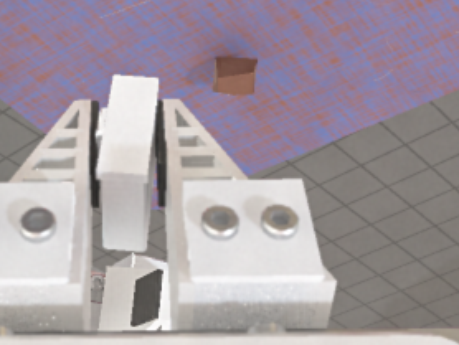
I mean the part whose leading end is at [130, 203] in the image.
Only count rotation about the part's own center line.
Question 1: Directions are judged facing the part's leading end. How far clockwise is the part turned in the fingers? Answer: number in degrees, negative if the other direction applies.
-7
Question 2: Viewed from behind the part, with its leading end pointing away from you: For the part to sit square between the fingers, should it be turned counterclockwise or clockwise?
counterclockwise
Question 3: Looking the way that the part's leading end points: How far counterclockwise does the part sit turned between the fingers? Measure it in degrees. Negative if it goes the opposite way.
-7
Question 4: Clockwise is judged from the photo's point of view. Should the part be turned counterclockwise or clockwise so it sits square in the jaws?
counterclockwise
